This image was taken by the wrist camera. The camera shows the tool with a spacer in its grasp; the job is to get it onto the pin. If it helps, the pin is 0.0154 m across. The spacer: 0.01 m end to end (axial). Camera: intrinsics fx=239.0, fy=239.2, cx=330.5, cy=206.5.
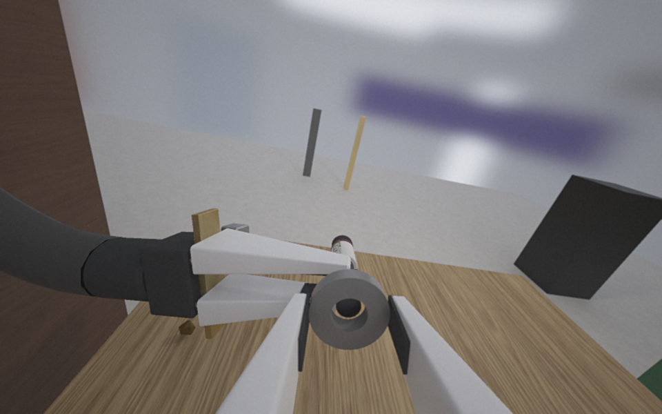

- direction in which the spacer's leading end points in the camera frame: [0.00, -0.20, 0.98]
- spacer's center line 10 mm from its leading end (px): [349, 314]
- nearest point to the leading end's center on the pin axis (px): [348, 308]
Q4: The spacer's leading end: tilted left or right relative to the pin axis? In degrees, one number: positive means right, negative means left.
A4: -1
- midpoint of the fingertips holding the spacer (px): [348, 306]
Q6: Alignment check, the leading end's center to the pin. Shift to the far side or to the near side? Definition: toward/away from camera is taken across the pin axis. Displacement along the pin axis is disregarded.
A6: far side
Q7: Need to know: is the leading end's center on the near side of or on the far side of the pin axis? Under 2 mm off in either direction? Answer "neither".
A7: near side
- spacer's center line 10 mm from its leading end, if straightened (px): [349, 314]
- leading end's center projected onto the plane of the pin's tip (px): [347, 301]
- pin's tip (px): [348, 306]
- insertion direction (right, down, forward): [0.01, -0.21, 0.98]
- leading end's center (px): [348, 303]
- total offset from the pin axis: 3.4 mm
